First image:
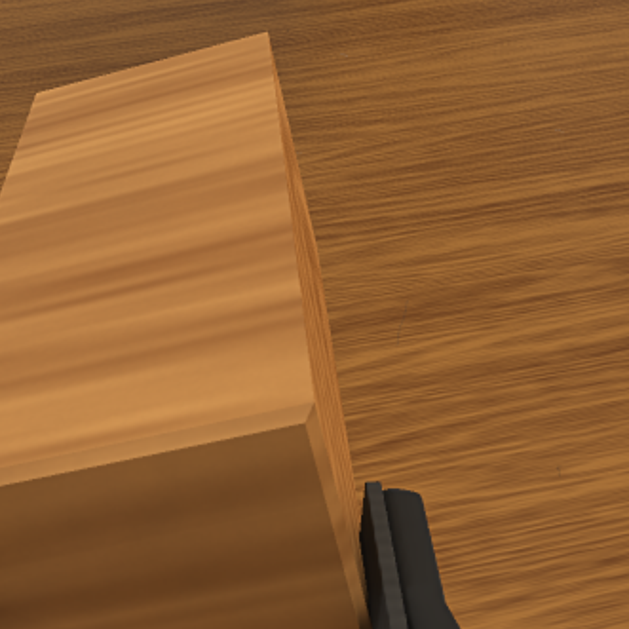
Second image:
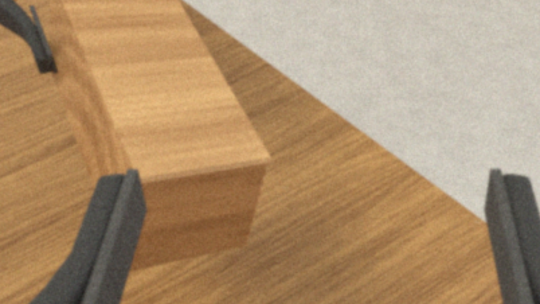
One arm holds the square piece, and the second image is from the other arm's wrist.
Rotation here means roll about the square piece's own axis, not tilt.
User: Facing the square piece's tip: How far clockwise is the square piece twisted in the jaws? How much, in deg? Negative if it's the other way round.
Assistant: 15
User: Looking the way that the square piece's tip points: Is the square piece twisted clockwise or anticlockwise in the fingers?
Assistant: anticlockwise
